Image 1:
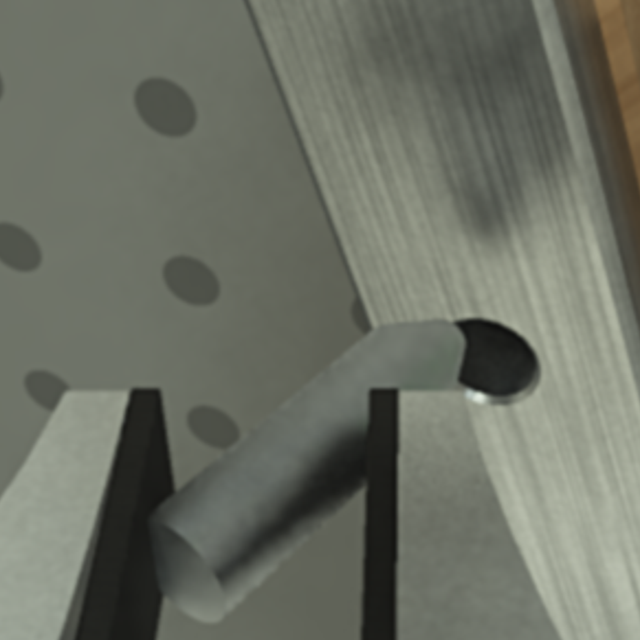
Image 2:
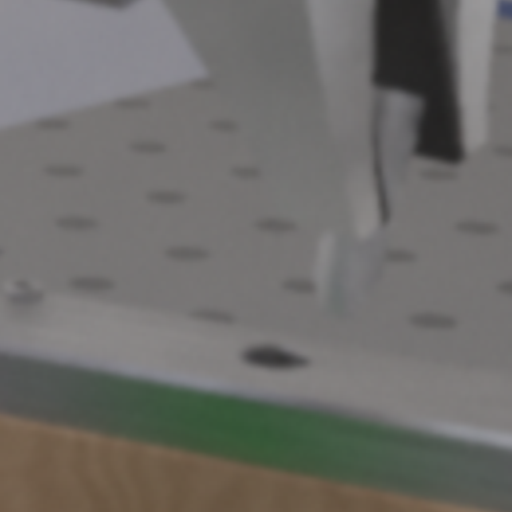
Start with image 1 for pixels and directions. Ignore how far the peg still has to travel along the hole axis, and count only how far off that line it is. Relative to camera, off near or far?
Near

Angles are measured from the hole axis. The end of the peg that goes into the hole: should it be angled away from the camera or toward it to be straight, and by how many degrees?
Away from the camera, 6°

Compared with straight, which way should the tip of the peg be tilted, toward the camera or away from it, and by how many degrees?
Away from the camera, 6°

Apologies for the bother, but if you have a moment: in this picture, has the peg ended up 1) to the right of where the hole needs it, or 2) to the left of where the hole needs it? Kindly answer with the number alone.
2

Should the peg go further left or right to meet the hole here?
right

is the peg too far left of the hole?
yes

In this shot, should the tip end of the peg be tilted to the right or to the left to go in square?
It should be tilted to the left.

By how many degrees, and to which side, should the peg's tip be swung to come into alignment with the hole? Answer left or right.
18 degrees, left
